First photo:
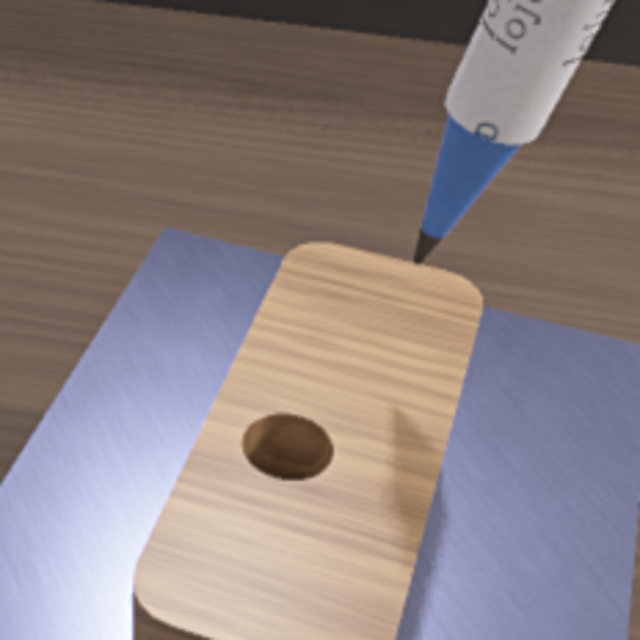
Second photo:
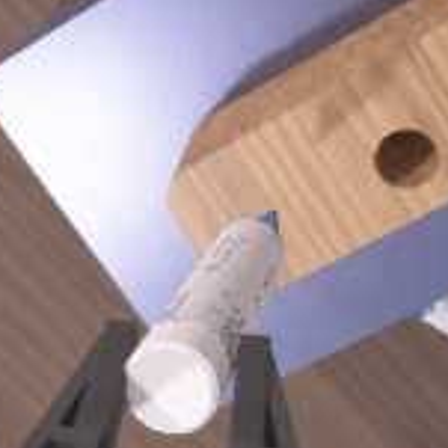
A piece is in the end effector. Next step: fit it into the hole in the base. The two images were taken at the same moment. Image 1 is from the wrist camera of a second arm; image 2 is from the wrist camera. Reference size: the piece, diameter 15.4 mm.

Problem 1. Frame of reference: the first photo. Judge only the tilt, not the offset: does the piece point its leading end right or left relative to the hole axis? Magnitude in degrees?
10° left
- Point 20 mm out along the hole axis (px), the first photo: (303, 364)

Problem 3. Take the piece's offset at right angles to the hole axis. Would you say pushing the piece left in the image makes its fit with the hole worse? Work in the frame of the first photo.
No

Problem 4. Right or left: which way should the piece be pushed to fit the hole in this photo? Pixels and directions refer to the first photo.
It should be pushed to the left.
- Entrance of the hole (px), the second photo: (406, 159)
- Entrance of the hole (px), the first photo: (287, 446)
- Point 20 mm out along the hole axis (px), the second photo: (410, 190)
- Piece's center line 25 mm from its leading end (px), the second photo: (255, 245)
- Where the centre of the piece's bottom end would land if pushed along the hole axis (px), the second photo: (281, 176)
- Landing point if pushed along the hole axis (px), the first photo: (390, 357)
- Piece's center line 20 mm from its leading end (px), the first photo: (464, 169)

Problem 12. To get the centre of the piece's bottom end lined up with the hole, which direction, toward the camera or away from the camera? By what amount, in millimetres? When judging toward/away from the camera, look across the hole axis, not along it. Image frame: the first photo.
29.3 mm toward

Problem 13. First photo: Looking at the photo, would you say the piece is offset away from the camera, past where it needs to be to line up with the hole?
Yes
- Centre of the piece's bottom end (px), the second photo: (274, 213)
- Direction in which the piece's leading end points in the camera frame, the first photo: [-0.18, 0.60, 0.78]
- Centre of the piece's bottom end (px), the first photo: (416, 262)

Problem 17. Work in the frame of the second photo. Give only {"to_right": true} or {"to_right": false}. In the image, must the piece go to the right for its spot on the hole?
{"to_right": true}

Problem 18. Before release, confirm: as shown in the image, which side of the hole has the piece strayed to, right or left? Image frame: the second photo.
Left
